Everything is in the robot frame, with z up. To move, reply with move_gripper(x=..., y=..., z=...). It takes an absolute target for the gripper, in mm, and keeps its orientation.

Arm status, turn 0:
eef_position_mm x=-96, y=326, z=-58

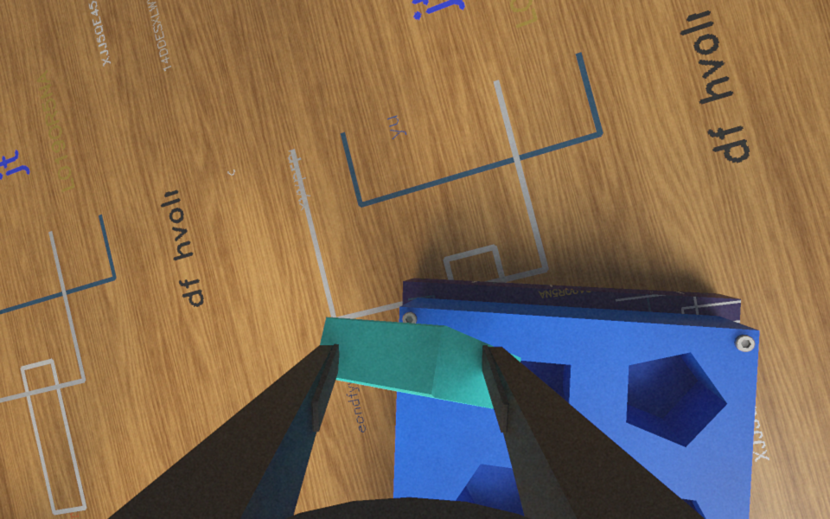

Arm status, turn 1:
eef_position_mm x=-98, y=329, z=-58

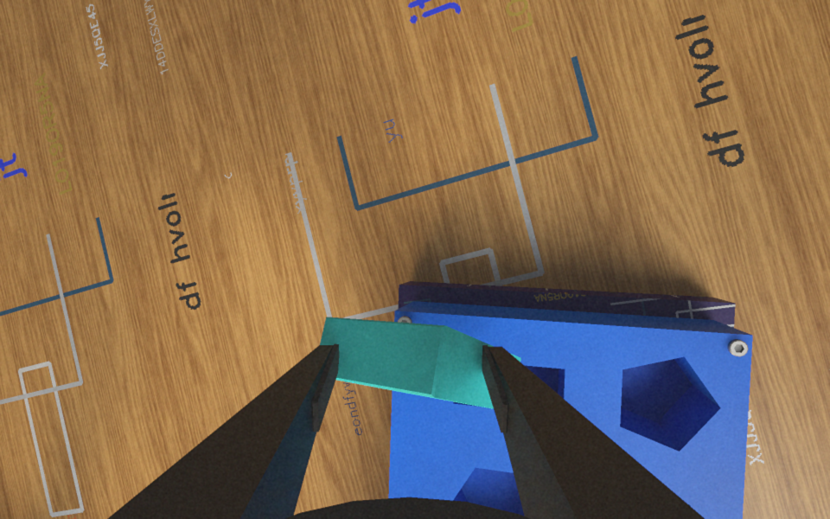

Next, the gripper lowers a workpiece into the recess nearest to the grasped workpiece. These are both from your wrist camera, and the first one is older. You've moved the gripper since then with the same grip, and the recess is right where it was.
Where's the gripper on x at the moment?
-98
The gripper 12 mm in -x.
move_gripper(x=-110, y=329, z=-58)
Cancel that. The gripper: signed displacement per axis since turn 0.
x=-2, y=3, z=0
